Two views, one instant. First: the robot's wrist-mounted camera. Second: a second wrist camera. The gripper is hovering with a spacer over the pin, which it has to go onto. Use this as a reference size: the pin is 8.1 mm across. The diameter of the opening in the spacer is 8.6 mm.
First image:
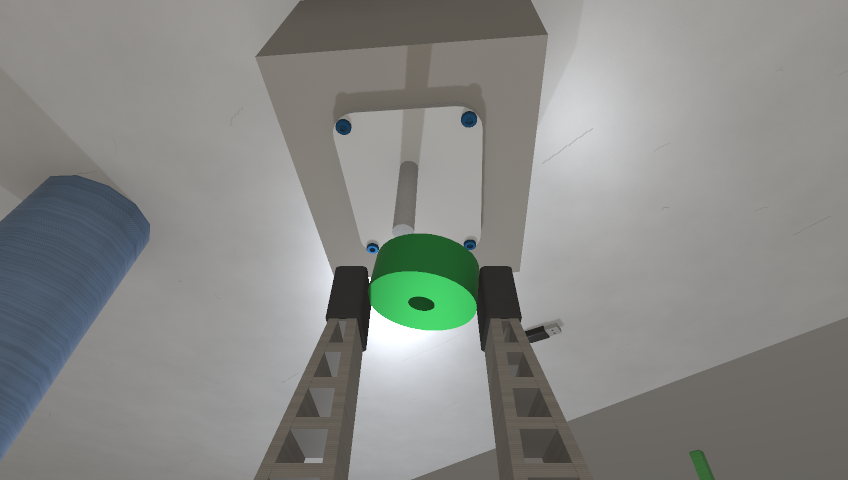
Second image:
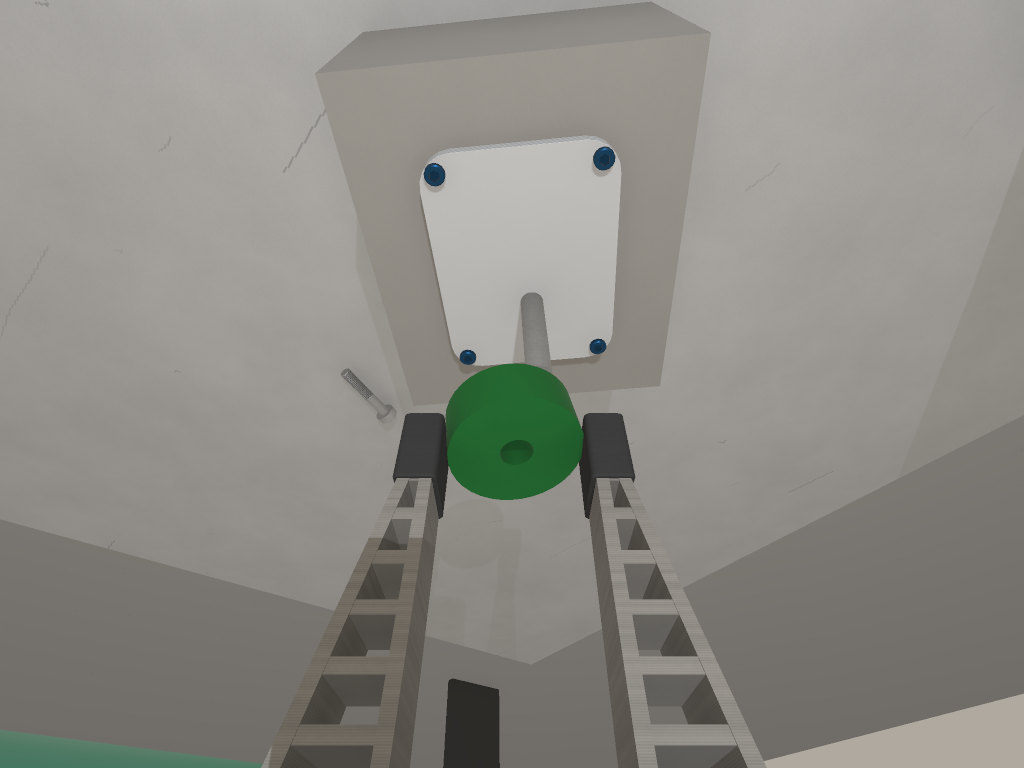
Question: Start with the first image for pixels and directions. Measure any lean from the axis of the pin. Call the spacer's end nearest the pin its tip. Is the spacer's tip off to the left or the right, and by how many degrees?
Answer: The right, 6°
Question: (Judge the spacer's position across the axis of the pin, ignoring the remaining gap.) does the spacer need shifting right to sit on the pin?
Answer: no
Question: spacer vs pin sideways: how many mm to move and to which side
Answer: 9.4 mm, left
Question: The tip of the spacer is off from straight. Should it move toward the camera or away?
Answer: away
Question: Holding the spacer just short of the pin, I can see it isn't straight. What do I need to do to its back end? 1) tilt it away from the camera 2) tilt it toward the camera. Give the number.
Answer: 2
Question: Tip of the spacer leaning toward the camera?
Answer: Yes
